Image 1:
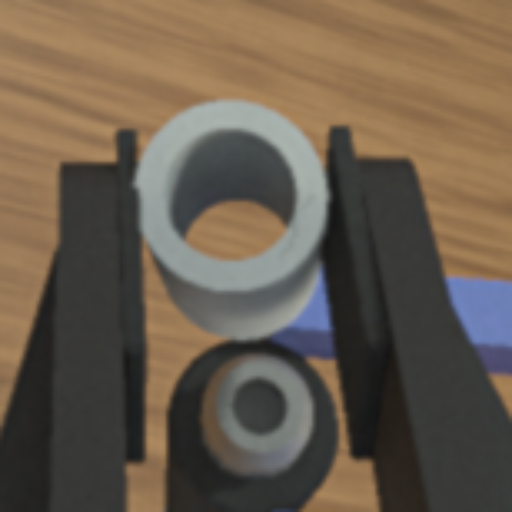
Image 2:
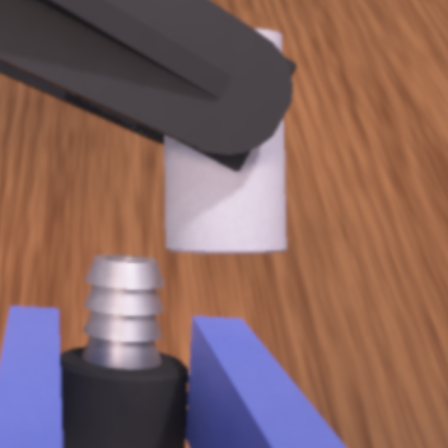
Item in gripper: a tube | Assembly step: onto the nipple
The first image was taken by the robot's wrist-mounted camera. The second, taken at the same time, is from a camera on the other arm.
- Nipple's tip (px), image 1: (259, 406)
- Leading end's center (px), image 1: (238, 257)
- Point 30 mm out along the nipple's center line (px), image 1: (280, 349)
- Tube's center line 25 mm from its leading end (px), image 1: (231, 201)
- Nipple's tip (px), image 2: (125, 258)
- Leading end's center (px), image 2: (225, 250)
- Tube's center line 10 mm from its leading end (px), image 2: (223, 174)
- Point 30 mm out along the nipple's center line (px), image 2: (134, 28)
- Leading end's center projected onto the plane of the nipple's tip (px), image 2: (224, 261)
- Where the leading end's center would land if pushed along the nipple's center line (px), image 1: (238, 260)

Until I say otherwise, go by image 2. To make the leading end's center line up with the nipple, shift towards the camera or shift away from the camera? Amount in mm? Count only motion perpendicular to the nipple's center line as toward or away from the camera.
Towards, 4.2 mm

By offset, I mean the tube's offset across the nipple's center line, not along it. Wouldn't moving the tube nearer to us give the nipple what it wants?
Yes

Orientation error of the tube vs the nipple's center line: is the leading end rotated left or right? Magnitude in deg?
Right, 3.1°

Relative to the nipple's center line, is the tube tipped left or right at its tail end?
Left

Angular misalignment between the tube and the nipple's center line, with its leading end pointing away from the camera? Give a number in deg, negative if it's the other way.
-3.2

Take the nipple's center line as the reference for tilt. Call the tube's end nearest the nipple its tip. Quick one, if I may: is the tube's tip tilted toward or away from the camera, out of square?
Toward

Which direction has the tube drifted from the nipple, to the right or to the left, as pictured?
It has drifted to the right.

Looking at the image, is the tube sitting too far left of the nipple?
No
